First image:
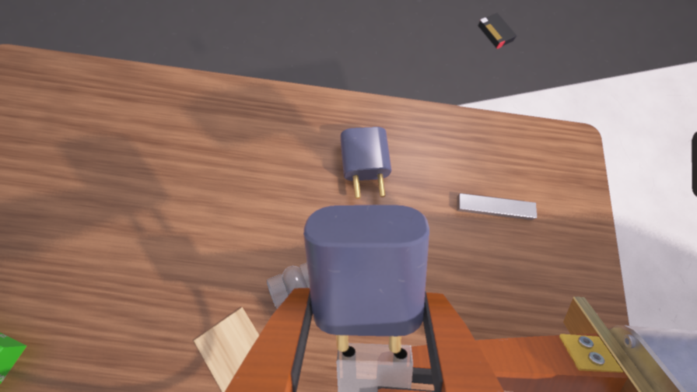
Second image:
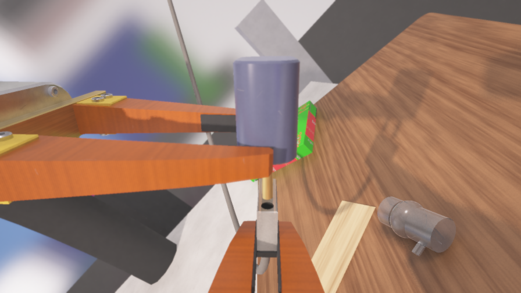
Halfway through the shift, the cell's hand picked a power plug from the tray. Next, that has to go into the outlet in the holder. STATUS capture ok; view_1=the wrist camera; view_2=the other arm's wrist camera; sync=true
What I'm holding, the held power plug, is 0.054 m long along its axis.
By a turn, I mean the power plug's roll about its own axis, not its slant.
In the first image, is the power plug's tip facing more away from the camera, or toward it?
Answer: Away
